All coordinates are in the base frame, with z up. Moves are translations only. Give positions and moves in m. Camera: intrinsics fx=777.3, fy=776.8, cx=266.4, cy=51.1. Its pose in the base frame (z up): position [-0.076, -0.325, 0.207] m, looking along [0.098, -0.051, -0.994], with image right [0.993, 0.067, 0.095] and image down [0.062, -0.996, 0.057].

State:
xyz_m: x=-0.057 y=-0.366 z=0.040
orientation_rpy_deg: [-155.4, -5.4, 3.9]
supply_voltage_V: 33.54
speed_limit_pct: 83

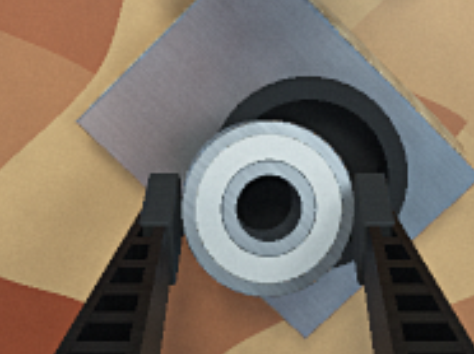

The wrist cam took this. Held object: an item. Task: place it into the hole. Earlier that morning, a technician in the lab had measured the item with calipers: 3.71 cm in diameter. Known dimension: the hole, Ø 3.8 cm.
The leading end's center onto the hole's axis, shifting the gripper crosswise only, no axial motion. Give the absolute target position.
x=-0.046 y=-0.362 z=0.041
